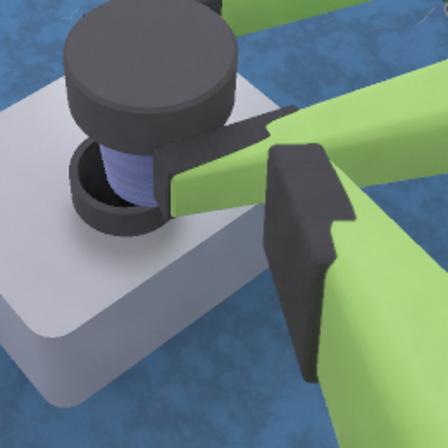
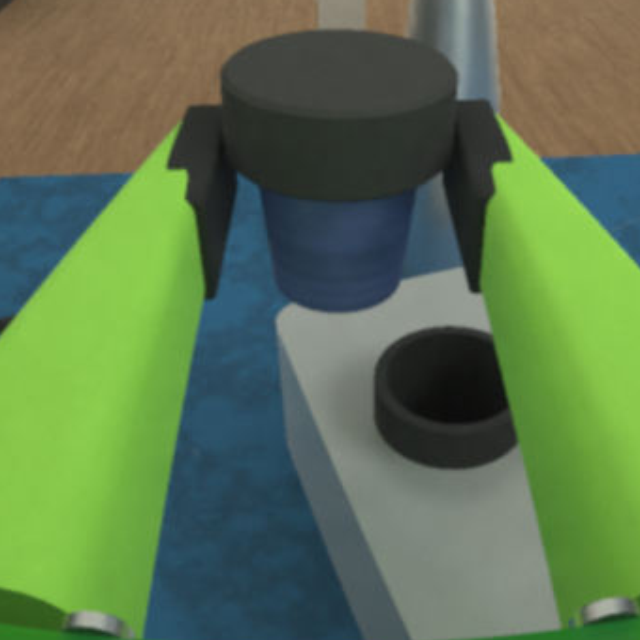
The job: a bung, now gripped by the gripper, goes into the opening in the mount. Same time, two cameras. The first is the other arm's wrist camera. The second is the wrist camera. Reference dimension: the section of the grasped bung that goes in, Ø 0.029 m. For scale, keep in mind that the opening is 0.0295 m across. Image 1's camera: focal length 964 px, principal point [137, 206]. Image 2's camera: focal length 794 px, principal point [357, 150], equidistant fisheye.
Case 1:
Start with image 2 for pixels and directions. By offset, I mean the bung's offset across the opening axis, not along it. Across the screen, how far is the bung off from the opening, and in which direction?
24 mm to the left
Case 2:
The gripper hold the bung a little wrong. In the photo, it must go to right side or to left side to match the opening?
Right side
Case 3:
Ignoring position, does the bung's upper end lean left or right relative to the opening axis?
Right
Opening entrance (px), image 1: [125, 168]
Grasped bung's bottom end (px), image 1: [153, 169]
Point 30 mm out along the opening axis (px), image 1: [122, 100]
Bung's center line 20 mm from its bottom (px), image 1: [151, 117]
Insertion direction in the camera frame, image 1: [0.02, 0.60, 0.80]
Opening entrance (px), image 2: [453, 375]
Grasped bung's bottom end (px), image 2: [337, 274]
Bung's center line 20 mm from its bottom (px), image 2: [338, 185]
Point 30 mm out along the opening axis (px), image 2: [463, 262]
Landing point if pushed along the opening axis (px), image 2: [340, 377]
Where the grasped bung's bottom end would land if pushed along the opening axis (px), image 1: [153, 230]
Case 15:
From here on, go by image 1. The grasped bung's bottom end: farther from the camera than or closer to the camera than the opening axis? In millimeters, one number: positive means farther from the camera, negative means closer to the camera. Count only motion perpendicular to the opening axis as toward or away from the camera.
-23
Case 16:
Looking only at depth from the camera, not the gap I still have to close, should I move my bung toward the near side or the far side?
Toward the far side.
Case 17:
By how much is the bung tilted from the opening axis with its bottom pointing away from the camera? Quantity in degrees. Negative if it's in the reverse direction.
-1
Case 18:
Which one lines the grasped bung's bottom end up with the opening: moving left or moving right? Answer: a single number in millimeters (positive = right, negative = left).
-8
